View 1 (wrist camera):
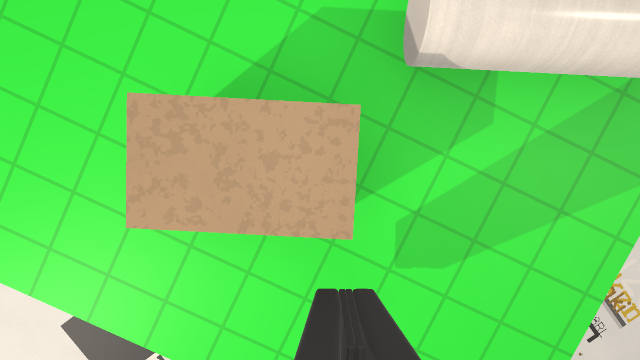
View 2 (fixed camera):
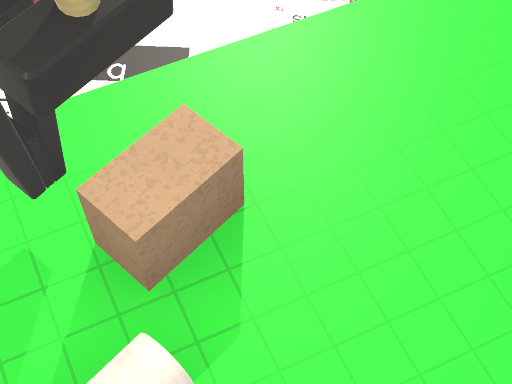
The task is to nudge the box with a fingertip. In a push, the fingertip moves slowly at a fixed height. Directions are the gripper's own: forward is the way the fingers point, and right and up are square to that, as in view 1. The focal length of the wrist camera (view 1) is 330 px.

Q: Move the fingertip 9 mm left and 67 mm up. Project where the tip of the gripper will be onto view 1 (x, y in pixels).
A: (323, 144)

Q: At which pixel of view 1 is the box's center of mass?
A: (257, 164)

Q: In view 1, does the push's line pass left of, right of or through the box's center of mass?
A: Right of it

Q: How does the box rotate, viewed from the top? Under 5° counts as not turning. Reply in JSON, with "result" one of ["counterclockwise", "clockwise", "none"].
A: {"result": "counterclockwise"}

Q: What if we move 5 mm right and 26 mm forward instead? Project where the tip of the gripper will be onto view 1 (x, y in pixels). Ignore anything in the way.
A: (352, 289)

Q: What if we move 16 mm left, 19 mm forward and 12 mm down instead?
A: (307, 320)

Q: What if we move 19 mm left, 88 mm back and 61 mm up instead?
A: (243, 177)

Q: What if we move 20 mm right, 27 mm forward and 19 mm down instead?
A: (381, 327)
